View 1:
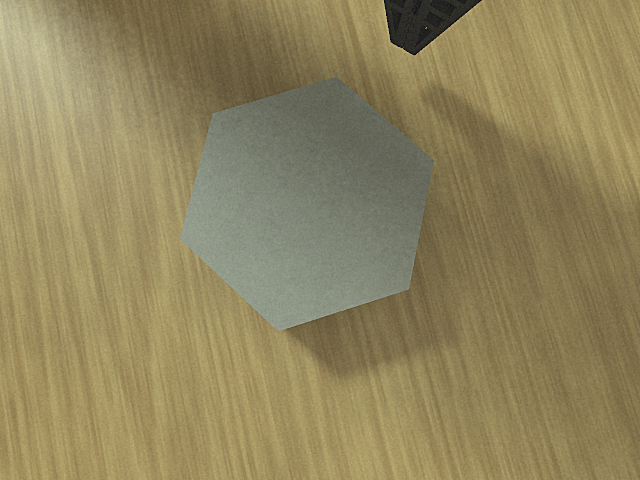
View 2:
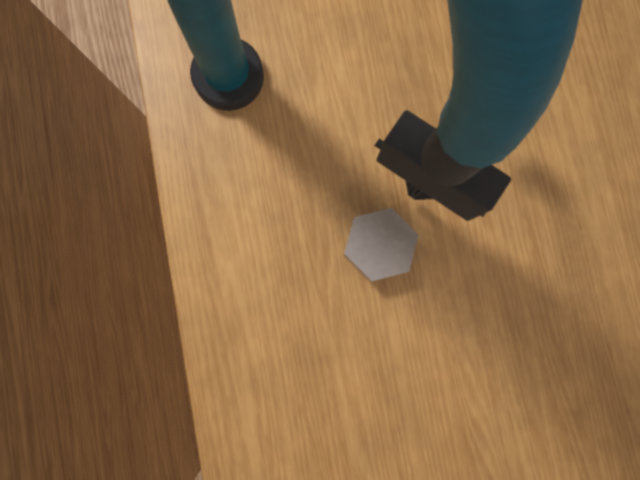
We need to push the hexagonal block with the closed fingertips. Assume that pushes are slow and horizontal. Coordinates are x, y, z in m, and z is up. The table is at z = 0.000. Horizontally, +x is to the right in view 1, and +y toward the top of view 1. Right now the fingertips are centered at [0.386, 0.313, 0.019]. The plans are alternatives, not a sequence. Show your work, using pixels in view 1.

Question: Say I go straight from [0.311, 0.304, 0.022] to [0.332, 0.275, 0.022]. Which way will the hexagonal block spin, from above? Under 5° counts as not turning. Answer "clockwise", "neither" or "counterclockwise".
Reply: Center of mass: [309, 207]
Path: [205, 59] to [261, 136]
The line of the push goes through the center of mass.
That leaves almost no lever to turn it.
Answer: neither

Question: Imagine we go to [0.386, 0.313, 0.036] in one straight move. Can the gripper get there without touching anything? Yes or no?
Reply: Path of the gripper's tip: [408, 39] to [417, 12]
Height above the table: 0.019 m to 0.036 m
Nothing is in the way.
Answer: Yes

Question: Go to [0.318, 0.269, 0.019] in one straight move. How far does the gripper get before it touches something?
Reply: Path of the gripper's tip: [408, 39] to [224, 152]
Height above the table: 0.019 m to 0.019 m
After 0.030 m, a finger hits the hexagonal block at [335, 78].
Answer: About 0.030 m

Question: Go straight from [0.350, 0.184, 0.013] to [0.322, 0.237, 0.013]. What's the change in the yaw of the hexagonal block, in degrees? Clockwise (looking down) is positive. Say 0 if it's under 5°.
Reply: Center of mass: [309, 207]
Path: [311, 394] to [234, 245]
Looking along the push, its line passes 0.030 m left of the center of mass.
Pushing on the left turns it clockwise.
Answer: 33

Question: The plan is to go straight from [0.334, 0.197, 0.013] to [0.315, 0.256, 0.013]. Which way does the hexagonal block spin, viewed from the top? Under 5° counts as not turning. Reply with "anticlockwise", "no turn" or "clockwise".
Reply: Center of mass: [309, 207]
Path: [264, 358] to [216, 193]
Looking along the push, its line passes 0.031 m left of the center of mass.
Pushing on the left turns it clockwise.
Answer: clockwise
